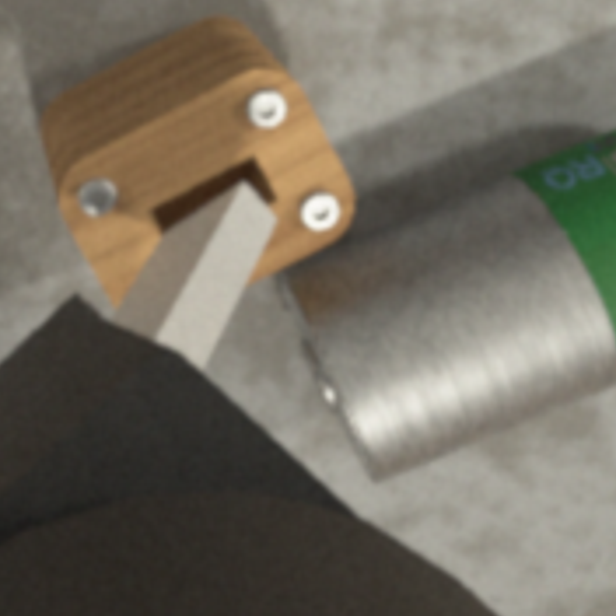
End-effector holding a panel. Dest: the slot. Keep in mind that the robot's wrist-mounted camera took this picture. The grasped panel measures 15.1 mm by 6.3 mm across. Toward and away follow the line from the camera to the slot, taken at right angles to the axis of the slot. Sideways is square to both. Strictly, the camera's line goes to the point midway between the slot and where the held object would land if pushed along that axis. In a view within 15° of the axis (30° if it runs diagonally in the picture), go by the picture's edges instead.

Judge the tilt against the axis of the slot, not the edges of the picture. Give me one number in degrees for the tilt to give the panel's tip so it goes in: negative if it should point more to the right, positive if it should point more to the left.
+30.5°

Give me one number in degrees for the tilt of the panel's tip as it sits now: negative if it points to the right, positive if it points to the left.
-30.5°

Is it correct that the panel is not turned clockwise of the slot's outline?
Yes

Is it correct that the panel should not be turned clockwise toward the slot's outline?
No
